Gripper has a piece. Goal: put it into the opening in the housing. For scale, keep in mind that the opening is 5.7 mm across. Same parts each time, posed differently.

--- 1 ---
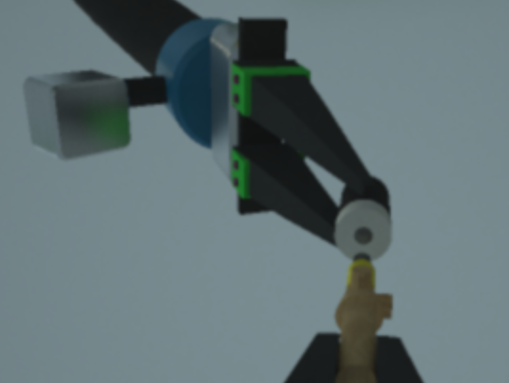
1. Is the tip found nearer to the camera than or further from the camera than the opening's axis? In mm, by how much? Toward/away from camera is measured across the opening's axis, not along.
0.0 mm

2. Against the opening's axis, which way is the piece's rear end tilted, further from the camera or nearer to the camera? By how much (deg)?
0°

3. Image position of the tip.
(362, 260)

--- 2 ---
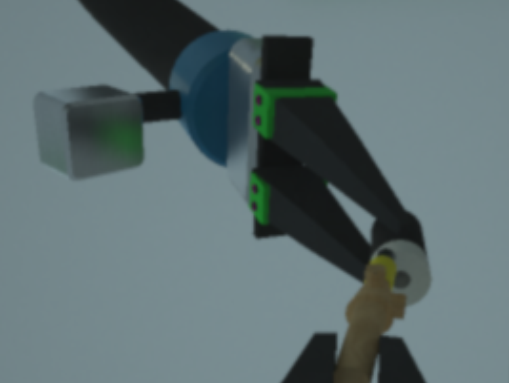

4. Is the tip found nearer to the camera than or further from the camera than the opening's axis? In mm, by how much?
nearer, 9.0 mm

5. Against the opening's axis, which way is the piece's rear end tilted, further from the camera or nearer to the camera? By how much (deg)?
further, 1°

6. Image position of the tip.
(386, 256)

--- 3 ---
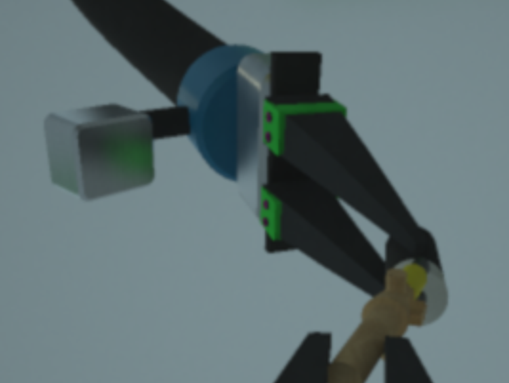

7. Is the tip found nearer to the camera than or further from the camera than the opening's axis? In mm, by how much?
nearer, 11.1 mm

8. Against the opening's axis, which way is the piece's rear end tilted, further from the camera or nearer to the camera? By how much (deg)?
nearer, 4°

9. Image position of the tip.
(421, 266)
